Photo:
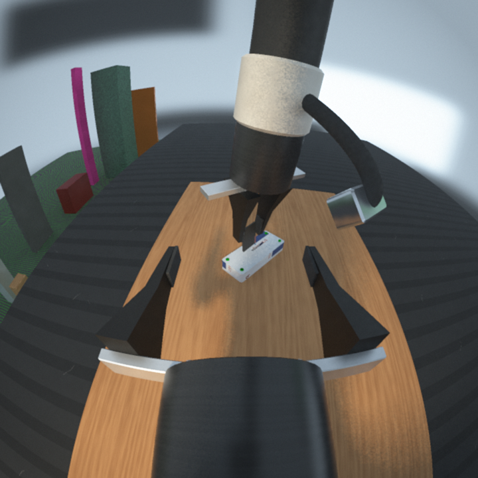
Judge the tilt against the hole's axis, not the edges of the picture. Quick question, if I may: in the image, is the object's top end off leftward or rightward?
It is off 6° leftward.
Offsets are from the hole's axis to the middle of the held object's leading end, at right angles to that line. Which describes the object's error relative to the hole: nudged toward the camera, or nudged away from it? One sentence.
It's nudged toward the camera.
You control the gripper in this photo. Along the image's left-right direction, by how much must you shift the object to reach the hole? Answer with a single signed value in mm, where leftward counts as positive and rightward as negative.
-10.7 mm
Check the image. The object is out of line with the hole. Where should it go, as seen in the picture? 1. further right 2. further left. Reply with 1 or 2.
1
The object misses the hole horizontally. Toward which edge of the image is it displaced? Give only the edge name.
left
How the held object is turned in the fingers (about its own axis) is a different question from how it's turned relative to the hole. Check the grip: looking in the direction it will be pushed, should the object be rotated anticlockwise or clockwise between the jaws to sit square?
It should be rotated clockwise between the jaws.
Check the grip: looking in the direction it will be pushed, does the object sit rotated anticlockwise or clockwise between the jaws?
It sits rotated anticlockwise between the jaws.
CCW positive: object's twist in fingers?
+14°
